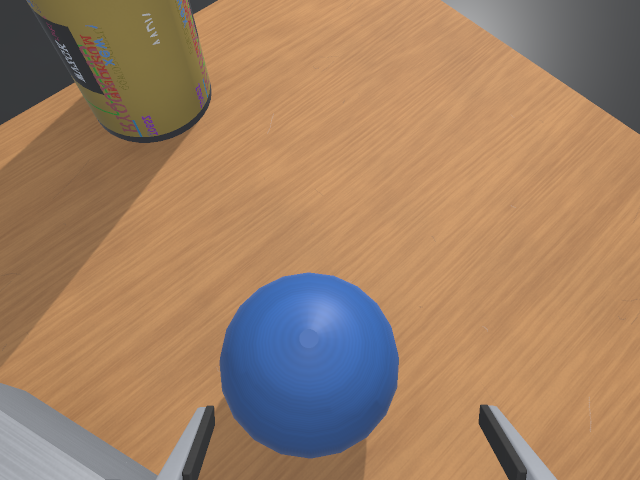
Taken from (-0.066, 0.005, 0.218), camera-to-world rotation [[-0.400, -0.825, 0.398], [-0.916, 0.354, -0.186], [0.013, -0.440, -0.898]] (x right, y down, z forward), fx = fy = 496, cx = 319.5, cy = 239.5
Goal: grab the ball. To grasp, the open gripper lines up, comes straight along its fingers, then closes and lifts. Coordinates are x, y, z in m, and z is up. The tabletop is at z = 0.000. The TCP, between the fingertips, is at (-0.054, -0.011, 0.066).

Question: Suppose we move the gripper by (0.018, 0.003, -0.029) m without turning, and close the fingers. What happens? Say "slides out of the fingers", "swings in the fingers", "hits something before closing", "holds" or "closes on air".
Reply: holds

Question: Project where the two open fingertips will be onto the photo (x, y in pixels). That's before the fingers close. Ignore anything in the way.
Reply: (205, 380) and (421, 379)
